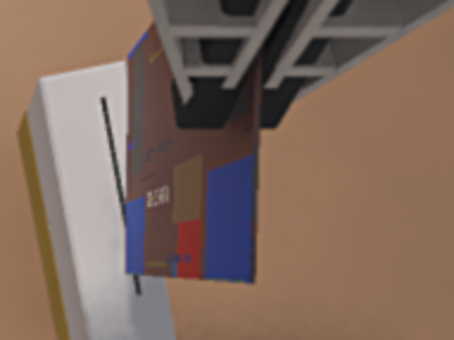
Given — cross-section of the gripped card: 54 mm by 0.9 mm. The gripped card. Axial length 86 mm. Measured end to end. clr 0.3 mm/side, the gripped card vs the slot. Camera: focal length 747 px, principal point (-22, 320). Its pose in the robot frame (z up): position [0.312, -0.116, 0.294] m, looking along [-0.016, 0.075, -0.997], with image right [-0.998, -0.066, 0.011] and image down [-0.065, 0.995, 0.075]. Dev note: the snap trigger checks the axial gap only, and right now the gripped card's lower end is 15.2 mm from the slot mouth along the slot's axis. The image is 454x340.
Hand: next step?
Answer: Twist the gripped card 11.3° counterclockwise, as seen from its rear end. Shift the gripped card 0.15 cm right and 0.64 cm down in the image. Then slide it straight in.
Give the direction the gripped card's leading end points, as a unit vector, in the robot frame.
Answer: [0.00, 0.00, -1.00]
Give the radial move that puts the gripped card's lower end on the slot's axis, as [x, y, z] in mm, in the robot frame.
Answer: [-2.0, 6.3, 0.0]
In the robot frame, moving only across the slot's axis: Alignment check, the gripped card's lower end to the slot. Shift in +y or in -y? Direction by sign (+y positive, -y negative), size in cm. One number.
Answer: 0.63
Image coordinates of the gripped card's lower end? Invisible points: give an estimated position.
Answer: (127, 166)
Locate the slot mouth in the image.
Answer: (121, 197)
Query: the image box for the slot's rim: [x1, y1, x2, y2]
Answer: [100, 99, 141, 293]
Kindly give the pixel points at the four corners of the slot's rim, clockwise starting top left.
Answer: (100, 100), (106, 99), (141, 292), (136, 293)
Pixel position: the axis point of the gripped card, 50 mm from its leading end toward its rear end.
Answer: (183, 131)
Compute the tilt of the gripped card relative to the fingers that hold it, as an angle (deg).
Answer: 27.6°
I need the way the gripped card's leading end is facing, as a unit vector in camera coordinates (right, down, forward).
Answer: [-0.01, -0.08, 1.00]
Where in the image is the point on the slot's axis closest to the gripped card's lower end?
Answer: (133, 191)
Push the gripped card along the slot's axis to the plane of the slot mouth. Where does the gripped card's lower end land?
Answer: (116, 173)
